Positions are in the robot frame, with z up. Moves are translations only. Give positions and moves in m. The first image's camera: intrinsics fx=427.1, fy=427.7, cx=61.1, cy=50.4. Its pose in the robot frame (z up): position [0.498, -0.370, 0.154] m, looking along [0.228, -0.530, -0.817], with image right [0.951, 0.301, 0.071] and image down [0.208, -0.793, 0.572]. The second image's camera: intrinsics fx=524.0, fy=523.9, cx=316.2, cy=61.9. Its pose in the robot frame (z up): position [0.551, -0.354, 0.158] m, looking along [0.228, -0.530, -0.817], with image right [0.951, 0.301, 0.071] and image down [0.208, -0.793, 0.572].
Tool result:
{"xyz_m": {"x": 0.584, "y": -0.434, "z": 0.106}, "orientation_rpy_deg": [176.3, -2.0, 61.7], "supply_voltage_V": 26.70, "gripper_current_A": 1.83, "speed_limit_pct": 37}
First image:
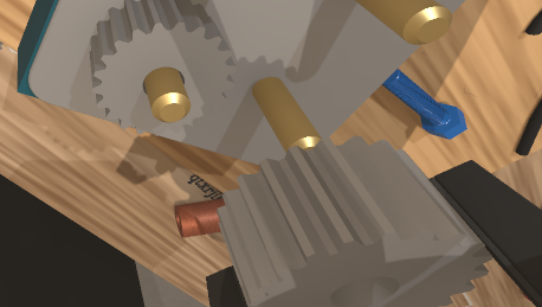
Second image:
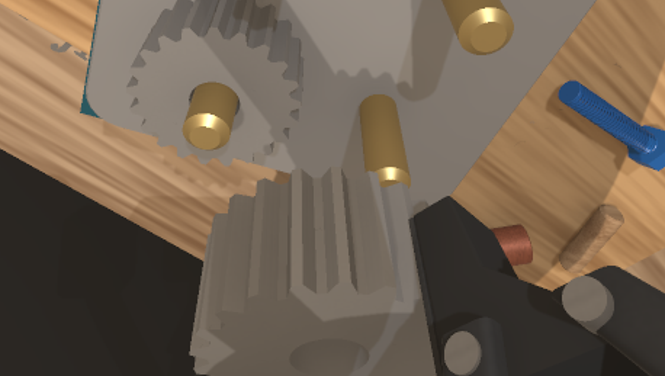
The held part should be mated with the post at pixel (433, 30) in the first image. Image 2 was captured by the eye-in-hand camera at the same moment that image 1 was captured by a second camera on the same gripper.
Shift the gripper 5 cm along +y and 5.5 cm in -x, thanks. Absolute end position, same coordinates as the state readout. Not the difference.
{"x": 0.529, "y": -0.384, "z": 0.106}
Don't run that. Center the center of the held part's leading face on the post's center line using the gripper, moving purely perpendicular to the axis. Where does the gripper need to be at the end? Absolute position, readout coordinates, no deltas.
{"x": 0.606, "y": -0.396, "z": 0.108}
